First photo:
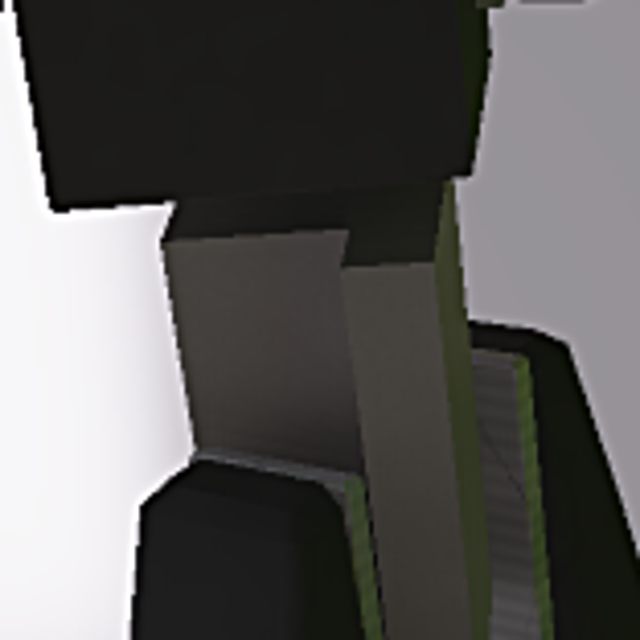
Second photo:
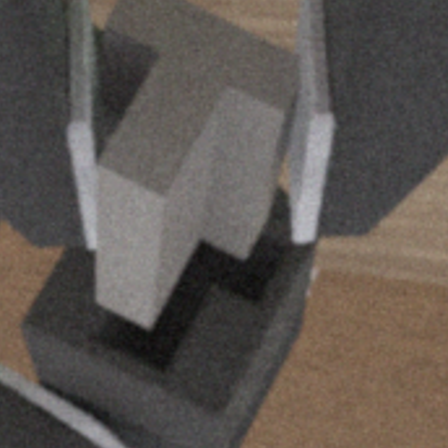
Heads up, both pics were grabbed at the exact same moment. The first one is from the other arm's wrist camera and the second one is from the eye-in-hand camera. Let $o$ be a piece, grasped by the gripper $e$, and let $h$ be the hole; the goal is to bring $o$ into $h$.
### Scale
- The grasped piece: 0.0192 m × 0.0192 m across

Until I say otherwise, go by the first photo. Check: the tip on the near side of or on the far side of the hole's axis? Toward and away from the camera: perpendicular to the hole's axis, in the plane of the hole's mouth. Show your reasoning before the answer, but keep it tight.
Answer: The first photo: tip at (303, 211), hole at (284, 133)
The second photo: tip at (160, 249), hole at (170, 278)
Let g be the gap along the axis, d the offset away from the first photo's camera, and s the offset to the right in the first photo
s ≈ 0.6 mm
In the first photo it looks 5.5 mm out along the axis: 0.96 g - 0.28 d = 5.5
In the second photo it looks -1.1 mm across the axis (right is positive): 0.77 d + 0.63 s = -1.1
Solving: g = 5.2 mm, d = -1.9 mm
Final answer: near side
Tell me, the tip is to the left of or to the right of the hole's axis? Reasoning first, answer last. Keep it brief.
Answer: Tip at (303, 211), hole at (284, 133)
Gap along the axis ≈ 5.1 mm
Pushed straight in, it lands at (294, 139)
Its miss has a component of 9.0 px right
Scale that way ≈ 14.64 px/mm
Offset = 9.0 / 14.64 = 0.6 mm
Final answer: right
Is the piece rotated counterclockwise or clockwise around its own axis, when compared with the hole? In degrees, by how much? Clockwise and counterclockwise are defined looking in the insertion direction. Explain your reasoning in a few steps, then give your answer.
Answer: Across its tip, its midline runs from (168, 220) to (442, 201)
Matched to the hole, that would run from (168, 221) to (442, 200)
So it's rolled about 0°
Final answer: 0°
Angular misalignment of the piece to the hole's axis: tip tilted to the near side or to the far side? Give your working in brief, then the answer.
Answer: Tip at (303, 211)
20 mm back along its center line: (336, 460)
If it were straight, that would be at (337, 471)
The difference has a component of 10.0 px to the far side
At about 5.81 px/mm, that's 10.0 / 5.81 = 1.7 mm
Its rear end leans asin(1.7 / 20) = 5° that way, so its tip points to the near side
Final answer: near side
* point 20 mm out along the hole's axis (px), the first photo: (319, 397)
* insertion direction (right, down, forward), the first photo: [-0.14, -0.91, -0.39]
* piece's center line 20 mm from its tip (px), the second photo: (168, 177)
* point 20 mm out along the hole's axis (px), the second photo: (166, 204)
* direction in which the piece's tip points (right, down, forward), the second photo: [-0.08, 0.22, 0.97]
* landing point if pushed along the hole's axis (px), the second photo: (161, 266)
